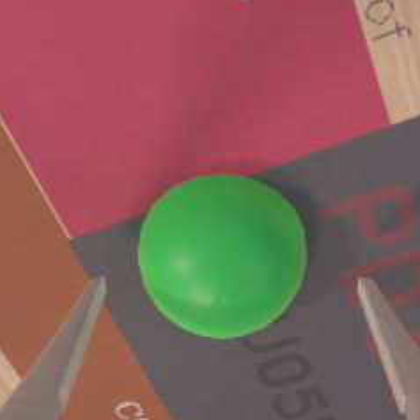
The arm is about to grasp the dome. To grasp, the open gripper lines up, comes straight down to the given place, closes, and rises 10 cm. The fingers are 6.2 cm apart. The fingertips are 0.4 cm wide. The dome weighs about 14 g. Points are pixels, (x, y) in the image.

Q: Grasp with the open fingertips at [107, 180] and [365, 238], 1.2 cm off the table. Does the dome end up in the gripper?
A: No.
